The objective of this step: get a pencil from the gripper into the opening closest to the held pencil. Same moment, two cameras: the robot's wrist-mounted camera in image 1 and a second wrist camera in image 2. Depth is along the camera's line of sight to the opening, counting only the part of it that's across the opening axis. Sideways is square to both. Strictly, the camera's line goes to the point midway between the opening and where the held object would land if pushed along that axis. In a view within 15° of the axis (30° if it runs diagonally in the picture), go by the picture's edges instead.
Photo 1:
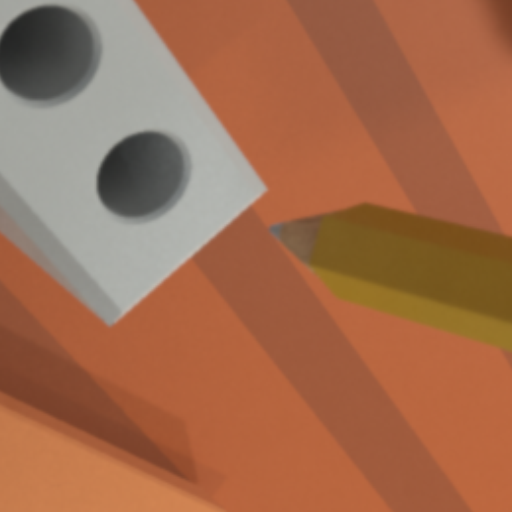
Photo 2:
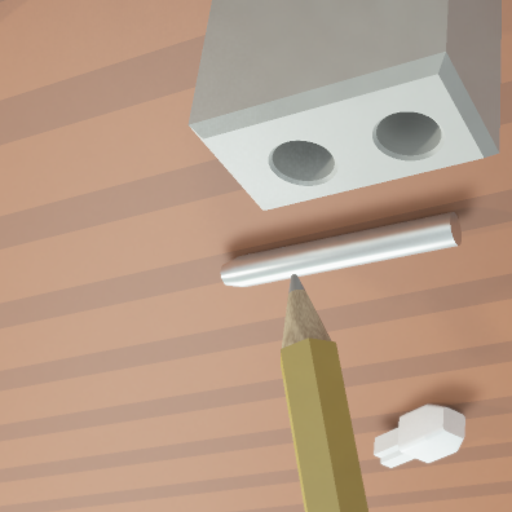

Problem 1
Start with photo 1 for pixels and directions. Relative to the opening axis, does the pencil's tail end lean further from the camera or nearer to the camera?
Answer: Nearer
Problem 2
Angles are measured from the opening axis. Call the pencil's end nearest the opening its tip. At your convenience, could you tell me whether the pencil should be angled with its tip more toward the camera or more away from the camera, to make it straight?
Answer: Toward
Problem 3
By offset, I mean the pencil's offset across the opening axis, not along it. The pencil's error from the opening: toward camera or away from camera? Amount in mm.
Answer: Away from camera, 2.7 mm.
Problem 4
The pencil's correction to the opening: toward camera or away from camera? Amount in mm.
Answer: Toward camera, 2.7 mm.
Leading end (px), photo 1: (273,229)
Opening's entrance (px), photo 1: (143,176)
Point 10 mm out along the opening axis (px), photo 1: (190,210)
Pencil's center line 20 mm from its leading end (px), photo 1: (384,259)
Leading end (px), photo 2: (294,275)
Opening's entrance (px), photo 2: (303,163)
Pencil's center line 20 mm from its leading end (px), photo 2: (313,385)
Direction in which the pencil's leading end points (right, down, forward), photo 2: [-0.19, -0.89, 0.41]
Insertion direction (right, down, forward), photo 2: [0.06, -0.89, 0.46]
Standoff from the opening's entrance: 0.0193 m
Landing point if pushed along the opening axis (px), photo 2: (305,180)
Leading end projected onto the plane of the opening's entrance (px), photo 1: (179,163)
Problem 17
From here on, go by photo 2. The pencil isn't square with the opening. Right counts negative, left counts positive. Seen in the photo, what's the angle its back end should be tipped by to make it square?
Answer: 15°
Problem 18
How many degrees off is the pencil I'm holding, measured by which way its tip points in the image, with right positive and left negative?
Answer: -15°
